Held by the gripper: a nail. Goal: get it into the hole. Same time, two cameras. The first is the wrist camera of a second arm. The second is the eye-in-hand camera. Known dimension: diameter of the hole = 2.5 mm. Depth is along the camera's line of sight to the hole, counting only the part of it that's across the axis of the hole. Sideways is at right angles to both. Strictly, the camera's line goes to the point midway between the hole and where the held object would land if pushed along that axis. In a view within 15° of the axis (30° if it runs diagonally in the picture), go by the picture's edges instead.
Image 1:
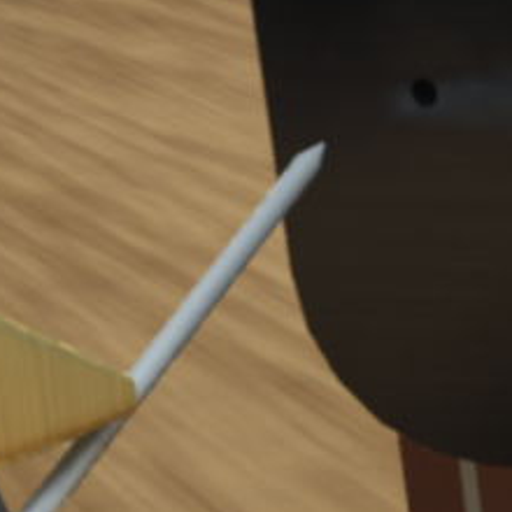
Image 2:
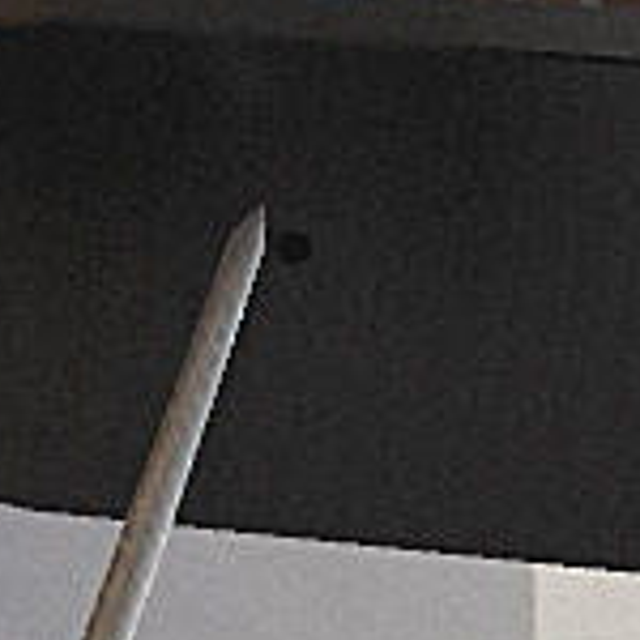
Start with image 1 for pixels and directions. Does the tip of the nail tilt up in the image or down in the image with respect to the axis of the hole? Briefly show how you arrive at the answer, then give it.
Tip at x=322, y=144
30 mm back along its center line: x=157, y=357
If it were straight, that would be at x=105, y=262
The difference has a component of 109.6 px down in the image
At about 13.89 px/mm, that's 109.6 / 13.89 = 7.9 mm
Its rear end leans asin(7.9 / 30) = 15° that way, so its tip points up in the image
Answer: up
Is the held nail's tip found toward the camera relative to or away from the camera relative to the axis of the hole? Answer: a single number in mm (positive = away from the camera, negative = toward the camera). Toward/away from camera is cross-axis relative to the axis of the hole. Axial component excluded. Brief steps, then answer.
Image 1: tip at x=322, y=144, hole at x=424, y=92
Image 2: tip at x=259, y=207, hole at x=293, y=248
Let g be the gap along the axis, d the offset away from image 1's camera, and s the offset downward in image 1
s ≈ -0.2 mm
In image 1 it looks 9.4 mm out along the axis: 0.54 g + 0.84 d = 9.4
In image 2 it looks -2.5 mm out along the axis: 0.6 g - 0.77 d + 0.22 s = -2.5
Solving: g = 5.6 mm, d = 7.6 mm
Answer: 7.6
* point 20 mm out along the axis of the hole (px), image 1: x=298, y=161
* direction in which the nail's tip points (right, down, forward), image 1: [0.25, -0.51, 0.82]
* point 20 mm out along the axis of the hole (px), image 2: x=315, y=478
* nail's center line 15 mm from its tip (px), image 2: x=197, y=382
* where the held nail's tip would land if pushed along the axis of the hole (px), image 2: x=256, y=154
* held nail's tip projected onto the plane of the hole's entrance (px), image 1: x=356, y=126
